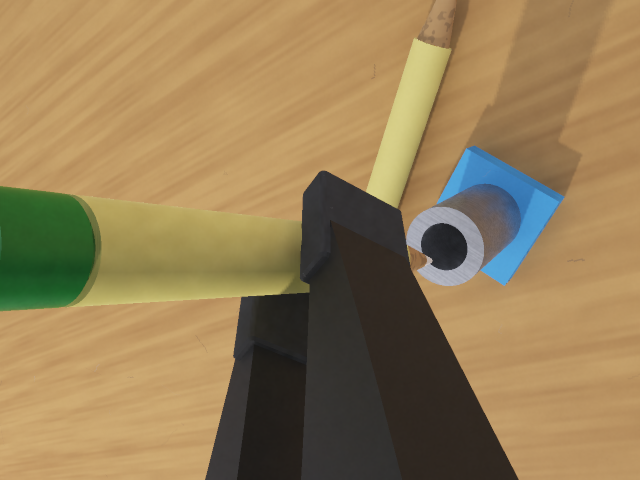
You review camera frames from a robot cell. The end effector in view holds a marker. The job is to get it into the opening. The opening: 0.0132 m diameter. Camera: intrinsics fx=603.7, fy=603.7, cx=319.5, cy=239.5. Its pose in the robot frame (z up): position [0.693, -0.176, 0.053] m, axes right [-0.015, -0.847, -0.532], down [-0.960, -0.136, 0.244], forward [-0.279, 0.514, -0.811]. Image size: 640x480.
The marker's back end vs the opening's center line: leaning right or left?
left

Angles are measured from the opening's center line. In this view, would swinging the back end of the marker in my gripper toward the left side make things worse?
Yes

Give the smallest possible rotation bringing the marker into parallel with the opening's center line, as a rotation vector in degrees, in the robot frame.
[2, -16, 0]

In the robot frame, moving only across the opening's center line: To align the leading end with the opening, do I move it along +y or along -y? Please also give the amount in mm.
+y, 1 mm

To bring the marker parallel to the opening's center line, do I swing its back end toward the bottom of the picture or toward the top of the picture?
down

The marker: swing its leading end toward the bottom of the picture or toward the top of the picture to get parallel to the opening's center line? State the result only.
up

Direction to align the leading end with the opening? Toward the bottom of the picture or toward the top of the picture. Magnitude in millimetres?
up, 1 mm

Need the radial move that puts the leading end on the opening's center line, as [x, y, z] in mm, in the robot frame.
[0.6, 0.7, 0.0]

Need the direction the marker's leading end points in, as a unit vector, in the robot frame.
[-0.28, -0.03, -0.96]
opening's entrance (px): [443, 246]
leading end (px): [430, 260]
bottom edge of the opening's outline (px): [442, 269]
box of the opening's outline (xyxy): [421, 223, 467, 270]
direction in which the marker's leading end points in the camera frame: [0.54, 0.04, 0.84]
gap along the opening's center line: 11 mm
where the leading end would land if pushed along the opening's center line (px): [446, 249]
